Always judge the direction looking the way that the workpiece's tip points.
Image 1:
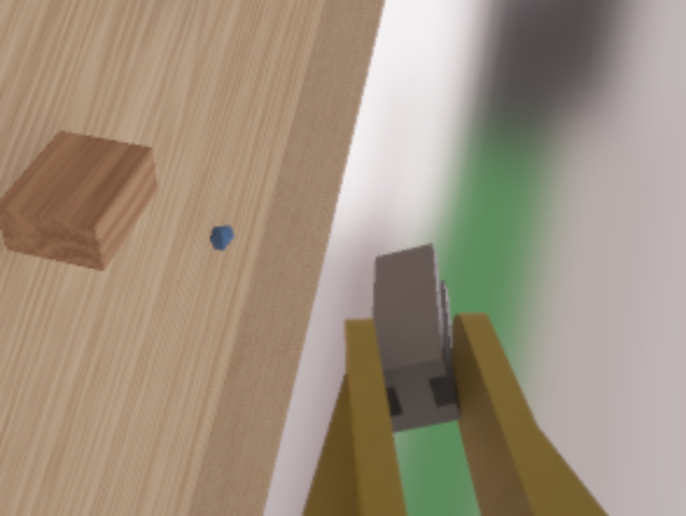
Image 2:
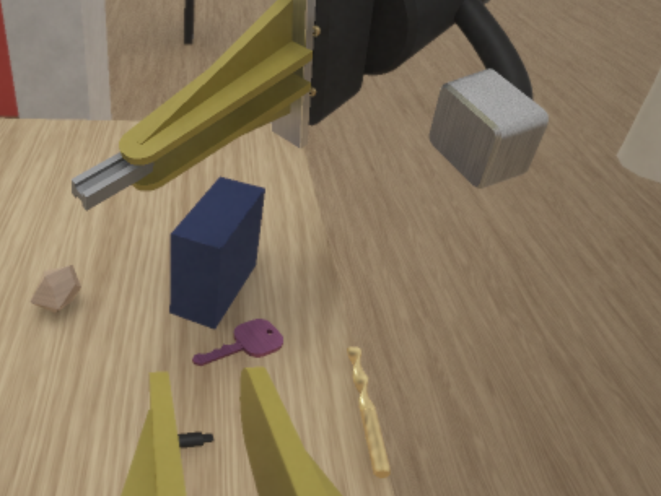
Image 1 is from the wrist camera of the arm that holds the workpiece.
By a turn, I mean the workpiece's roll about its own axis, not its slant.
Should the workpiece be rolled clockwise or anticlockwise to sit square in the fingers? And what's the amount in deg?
clockwise, 15.4°
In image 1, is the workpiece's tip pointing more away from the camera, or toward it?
away
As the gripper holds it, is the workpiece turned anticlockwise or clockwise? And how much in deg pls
anticlockwise, 15.4°
